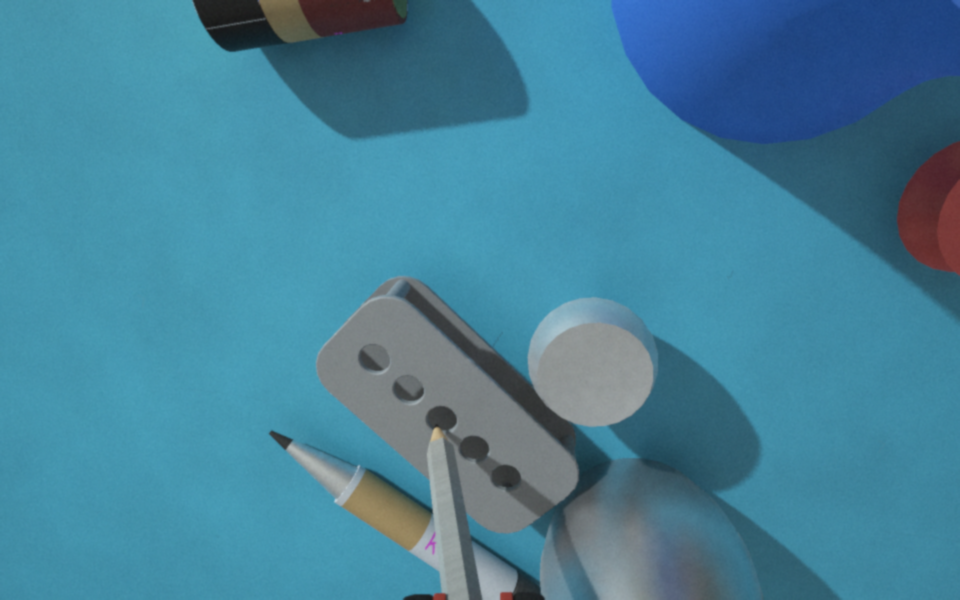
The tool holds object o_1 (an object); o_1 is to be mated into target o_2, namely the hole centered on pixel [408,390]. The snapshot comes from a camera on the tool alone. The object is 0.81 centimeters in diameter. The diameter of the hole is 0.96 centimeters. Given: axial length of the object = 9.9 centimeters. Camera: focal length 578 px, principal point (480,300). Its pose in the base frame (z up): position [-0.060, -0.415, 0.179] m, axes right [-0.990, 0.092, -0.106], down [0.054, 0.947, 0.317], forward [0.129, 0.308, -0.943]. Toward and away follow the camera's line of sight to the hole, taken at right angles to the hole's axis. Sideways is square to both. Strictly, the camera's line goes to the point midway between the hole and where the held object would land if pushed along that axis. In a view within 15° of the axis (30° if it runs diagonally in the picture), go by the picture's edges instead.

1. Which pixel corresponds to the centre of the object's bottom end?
(436,425)
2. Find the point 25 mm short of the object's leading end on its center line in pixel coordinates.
(443,472)
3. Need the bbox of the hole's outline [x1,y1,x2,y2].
[393, 376, 423, 404]
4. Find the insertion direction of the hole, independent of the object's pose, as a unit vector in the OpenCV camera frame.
[0.11, -0.32, 0.94]
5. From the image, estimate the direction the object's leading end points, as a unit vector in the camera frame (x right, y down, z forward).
[-0.15, -0.31, 0.94]
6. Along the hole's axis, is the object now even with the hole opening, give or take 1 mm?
yes
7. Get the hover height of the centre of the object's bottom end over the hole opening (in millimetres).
0.3
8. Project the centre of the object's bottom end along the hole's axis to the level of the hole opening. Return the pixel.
(436,424)
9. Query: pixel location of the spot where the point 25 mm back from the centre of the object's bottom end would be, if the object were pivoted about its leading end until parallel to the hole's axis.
(420,473)
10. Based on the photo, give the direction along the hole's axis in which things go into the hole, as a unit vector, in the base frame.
[0.00, 0.00, -1.00]
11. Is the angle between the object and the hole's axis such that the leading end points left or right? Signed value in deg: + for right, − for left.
-13
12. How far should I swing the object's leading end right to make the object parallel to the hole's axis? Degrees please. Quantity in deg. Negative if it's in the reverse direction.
+13
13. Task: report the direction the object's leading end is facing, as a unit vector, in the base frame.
[0.25, -0.02, -0.97]
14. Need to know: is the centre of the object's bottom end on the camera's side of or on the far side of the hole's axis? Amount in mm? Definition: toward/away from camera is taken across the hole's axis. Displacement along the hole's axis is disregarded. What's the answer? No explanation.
7.6 mm to the far side
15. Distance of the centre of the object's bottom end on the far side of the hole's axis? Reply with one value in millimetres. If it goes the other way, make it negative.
+7.6
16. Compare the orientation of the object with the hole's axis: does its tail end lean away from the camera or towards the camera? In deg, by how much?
5° towards
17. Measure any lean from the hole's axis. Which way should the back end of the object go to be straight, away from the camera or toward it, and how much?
Away from the camera, 5 degrees.
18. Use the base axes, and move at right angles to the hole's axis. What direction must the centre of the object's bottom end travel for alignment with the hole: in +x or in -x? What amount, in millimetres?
7.4 mm +x
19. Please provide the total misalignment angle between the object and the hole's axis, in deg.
15
